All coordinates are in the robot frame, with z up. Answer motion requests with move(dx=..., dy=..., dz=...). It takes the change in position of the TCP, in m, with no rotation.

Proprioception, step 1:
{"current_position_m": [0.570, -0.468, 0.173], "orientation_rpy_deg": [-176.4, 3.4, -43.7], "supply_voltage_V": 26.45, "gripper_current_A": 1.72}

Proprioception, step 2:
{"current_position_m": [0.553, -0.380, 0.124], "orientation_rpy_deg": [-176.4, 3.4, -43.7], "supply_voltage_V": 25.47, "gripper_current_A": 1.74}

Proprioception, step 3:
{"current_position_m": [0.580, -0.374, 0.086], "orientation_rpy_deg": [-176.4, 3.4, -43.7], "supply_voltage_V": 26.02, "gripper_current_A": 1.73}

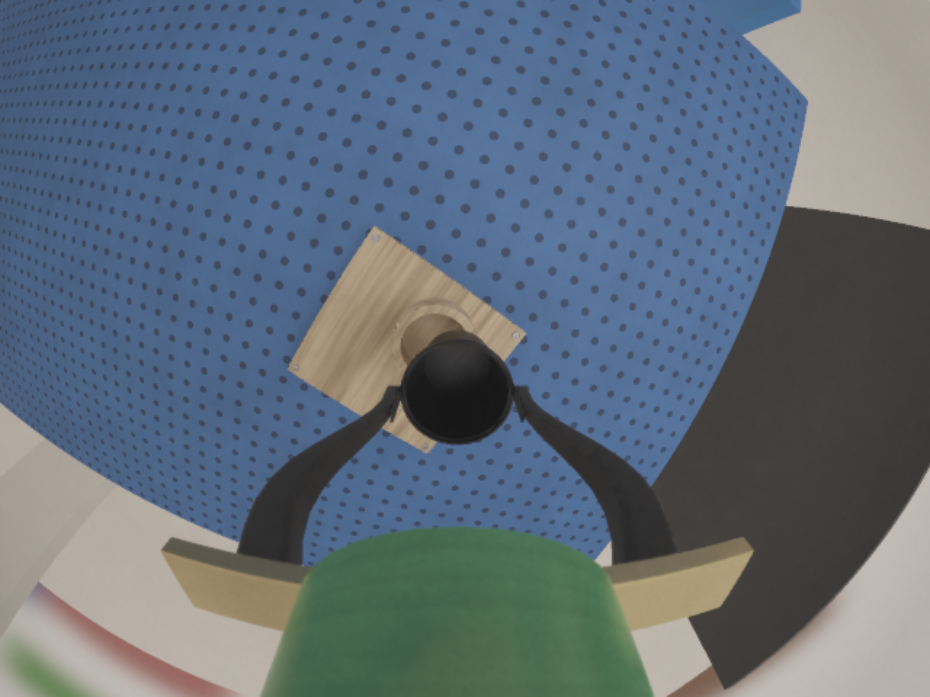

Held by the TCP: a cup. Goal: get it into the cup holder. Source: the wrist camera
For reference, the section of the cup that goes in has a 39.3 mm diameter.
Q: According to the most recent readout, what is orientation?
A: [-176.4, 3.4, -43.7]

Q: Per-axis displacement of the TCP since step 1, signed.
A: [0.010, 0.094, -0.087]

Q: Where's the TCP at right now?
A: [0.580, -0.374, 0.086]
